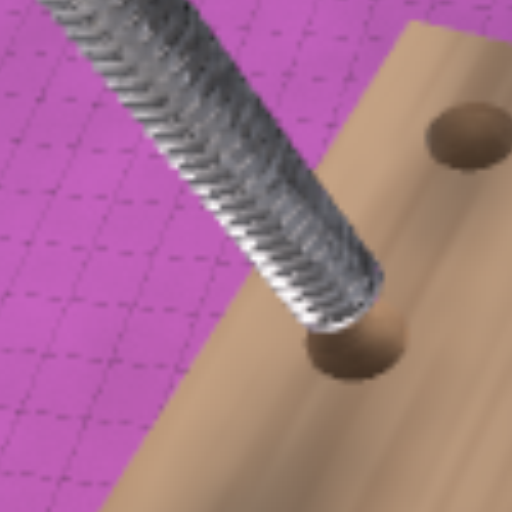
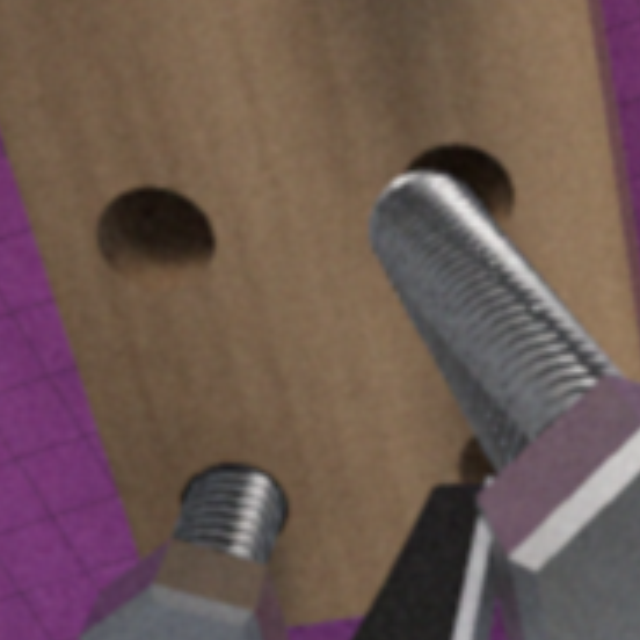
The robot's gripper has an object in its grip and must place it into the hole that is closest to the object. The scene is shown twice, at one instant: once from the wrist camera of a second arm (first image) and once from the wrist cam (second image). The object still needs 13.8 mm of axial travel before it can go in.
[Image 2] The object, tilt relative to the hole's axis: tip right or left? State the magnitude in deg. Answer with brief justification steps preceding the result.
Tip at (422, 222)
50 mm back along its center line: (558, 419)
If it were straight, that would be at (356, 514)
The difference has a component of 178.5 px right
At about 13.44 px/mm, that's 178.5 / 13.44 = 13.3 mm
Its back end leans asin(13.3 / 50) = 15° that way, so its tip points left
=> left, 15°

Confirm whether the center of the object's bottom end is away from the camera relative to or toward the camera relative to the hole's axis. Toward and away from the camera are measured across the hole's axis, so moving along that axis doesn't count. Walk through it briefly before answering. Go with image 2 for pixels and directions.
Image 2: tip at (422, 222), hole at (456, 196)
Image 1: tip at (341, 295), hole at (357, 338)
Let g be the gap along the axis, d the offset away from image 2's camera, and s the offset to the right in image 2
s ≈ -3.1 mm
In image 2 it looks 3.4 mm out along the axis: 0.42 g + 0.91 d + 0.02 s = 3.4
In image 1 it looks 5.4 mm out along the axis: 0.62 g + 0.42 d + 0.66 s = 5.4
Solving: g = 13.7 mm, d = -2.5 mm
=> toward

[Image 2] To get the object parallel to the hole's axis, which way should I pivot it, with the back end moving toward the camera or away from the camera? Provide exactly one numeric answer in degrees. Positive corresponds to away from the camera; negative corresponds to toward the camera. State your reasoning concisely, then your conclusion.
Tip at (422, 222)
50 mm back along its center line: (558, 419)
If it were straight, that would be at (356, 514)
The difference has a component of 104.8 px toward the camera
At about 11.32 px/mm, that's 104.8 / 11.32 = 9.3 mm
Its back end leans asin(9.3 / 50) = 11° that way, so its tip points away from the camera
=> 11

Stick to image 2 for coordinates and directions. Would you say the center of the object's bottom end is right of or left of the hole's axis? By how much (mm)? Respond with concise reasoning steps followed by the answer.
Tip at (422, 222), hole at (456, 196)
Gap along the axis ≈ 13.8 mm
Pushed straight in, it lands at (434, 170)
Its miss has a component of 27.2 px left
Scale that way ≈ 8.76 px/mm
Offset = 27.2 / 8.76 = 3.1 mm
=> left, 3.1 mm
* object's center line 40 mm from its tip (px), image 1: (152, 46)
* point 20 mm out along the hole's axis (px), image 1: (331, 235)
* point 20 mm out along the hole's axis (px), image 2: (442, 277)
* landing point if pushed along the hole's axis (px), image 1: (358, 364)
